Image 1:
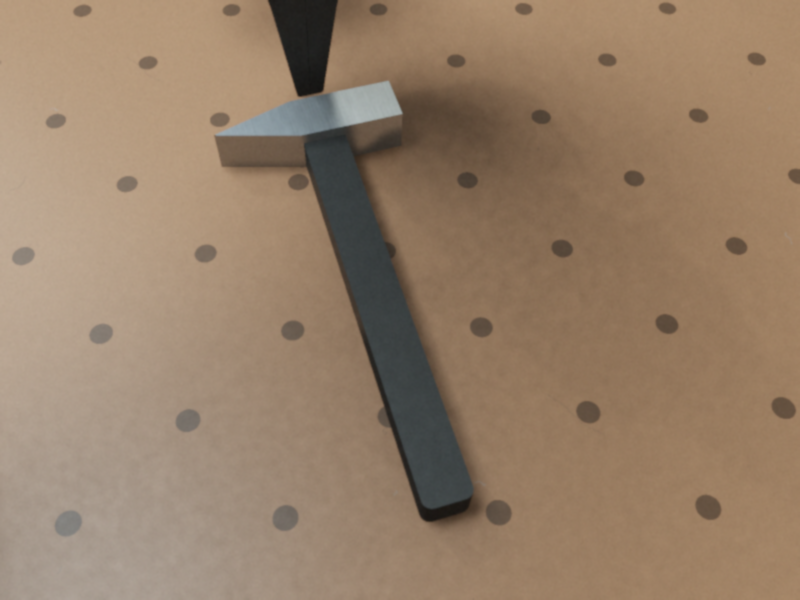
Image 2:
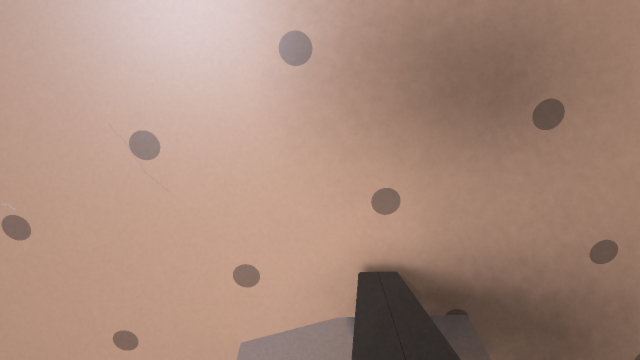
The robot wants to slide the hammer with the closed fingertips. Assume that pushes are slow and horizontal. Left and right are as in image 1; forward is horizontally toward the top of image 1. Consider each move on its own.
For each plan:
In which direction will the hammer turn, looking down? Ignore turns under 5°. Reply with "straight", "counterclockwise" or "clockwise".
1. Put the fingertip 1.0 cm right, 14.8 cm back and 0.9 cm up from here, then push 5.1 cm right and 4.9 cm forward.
counterclockwise
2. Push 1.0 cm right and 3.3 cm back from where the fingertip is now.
straight
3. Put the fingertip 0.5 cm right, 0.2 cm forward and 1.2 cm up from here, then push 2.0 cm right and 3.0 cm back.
clockwise
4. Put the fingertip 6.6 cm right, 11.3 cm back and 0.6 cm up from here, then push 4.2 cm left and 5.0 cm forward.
clockwise
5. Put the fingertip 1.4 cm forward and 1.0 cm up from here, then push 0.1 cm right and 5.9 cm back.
counterclockwise
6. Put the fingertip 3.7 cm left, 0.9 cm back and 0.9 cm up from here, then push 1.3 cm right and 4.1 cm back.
counterclockwise
